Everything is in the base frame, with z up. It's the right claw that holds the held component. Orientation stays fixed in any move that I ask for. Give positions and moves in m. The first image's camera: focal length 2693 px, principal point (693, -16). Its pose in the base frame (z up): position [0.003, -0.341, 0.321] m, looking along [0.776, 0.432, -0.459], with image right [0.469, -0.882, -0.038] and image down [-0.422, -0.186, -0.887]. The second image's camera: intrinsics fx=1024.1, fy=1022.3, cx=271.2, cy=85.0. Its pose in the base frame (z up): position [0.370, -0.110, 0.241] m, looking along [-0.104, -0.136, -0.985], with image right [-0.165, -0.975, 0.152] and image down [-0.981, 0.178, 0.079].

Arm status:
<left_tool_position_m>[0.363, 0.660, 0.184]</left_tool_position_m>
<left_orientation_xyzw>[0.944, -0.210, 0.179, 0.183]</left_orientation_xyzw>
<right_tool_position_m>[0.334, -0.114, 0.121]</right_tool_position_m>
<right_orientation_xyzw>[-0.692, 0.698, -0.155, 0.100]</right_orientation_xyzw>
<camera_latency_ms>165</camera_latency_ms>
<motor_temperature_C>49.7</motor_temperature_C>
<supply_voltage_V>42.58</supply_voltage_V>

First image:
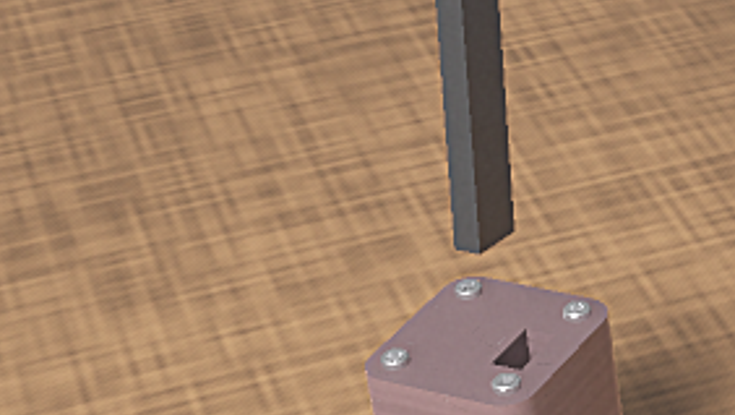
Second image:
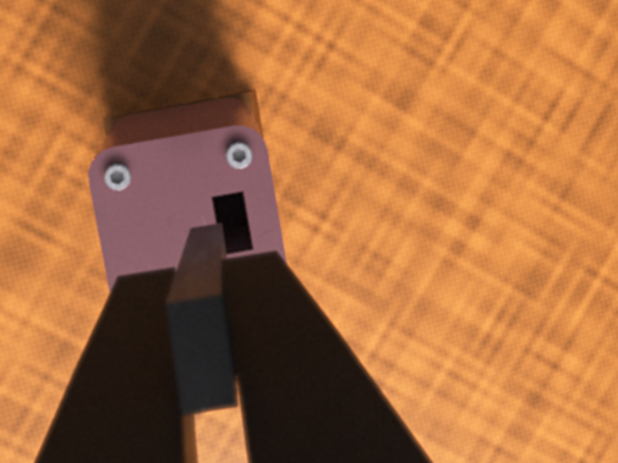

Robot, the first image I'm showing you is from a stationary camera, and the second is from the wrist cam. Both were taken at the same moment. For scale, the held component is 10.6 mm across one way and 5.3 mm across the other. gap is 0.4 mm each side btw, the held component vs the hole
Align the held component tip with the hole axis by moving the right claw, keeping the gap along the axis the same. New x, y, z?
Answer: [0.334, -0.119, 0.121]
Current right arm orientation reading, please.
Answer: [-0.692, 0.698, -0.155, 0.100]
